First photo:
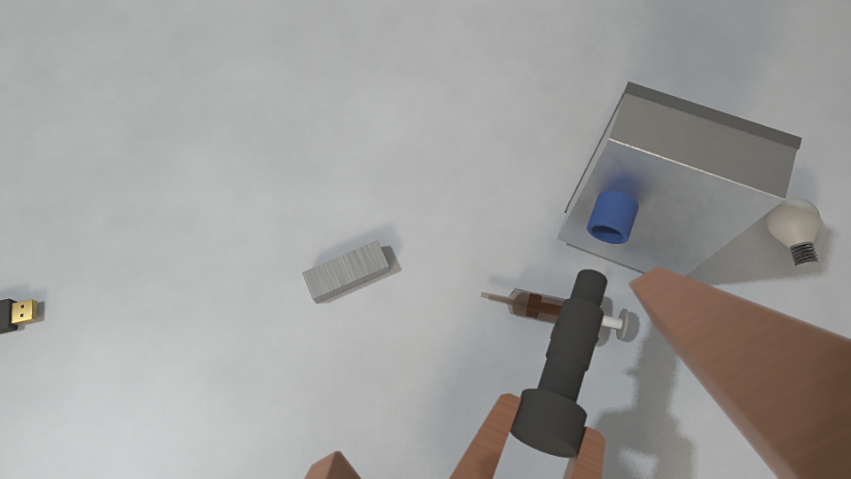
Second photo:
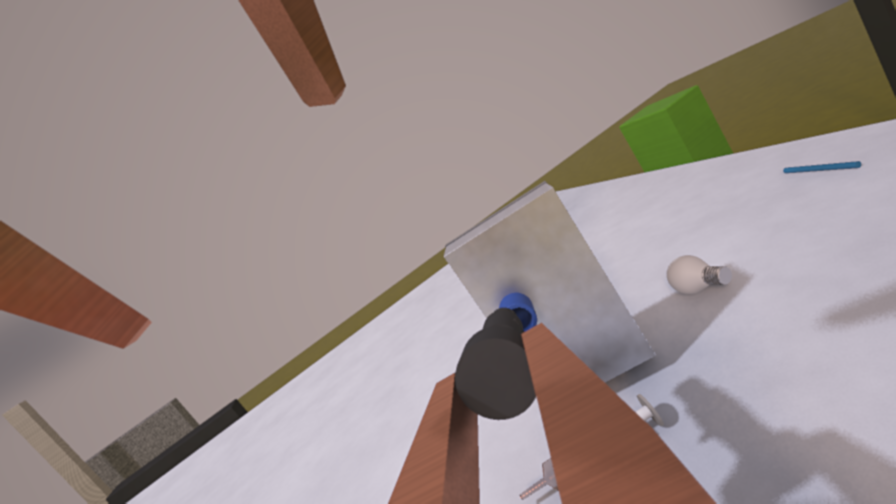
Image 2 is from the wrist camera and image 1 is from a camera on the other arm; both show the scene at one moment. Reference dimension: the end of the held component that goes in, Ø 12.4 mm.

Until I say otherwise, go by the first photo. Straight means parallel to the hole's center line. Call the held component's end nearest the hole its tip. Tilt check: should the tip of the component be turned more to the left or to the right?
right
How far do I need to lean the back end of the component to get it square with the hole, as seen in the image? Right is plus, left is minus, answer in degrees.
-2°
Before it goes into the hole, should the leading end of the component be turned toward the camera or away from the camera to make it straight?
toward
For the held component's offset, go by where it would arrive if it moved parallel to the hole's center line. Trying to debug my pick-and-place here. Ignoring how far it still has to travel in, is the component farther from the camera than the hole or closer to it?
Closer
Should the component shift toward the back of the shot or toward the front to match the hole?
Toward the back
